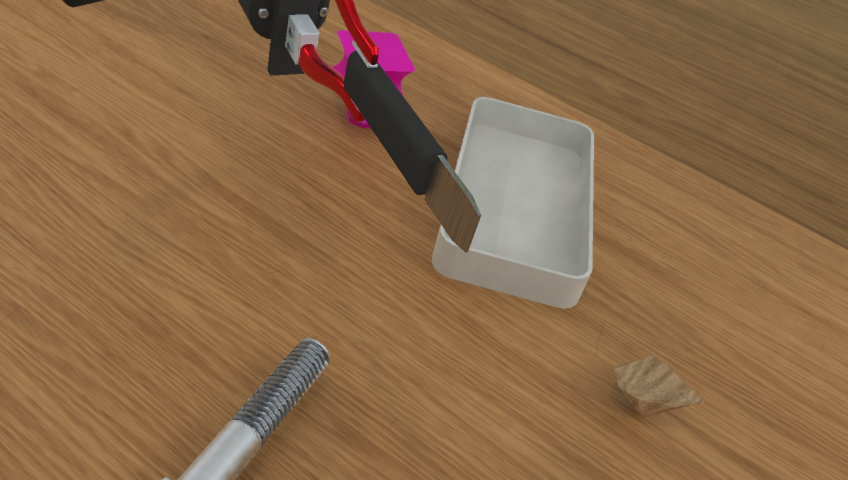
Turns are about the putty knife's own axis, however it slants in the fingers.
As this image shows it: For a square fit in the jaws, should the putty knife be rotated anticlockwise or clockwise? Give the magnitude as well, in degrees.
0°
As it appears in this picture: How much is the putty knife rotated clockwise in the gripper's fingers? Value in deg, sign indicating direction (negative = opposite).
0
